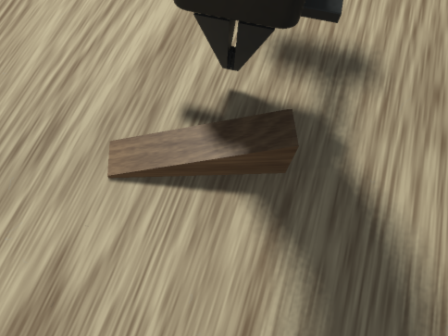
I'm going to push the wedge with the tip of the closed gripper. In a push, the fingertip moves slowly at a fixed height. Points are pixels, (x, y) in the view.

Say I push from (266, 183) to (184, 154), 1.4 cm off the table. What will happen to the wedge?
It slides, and turns clockwise by about 10° (seen from above).
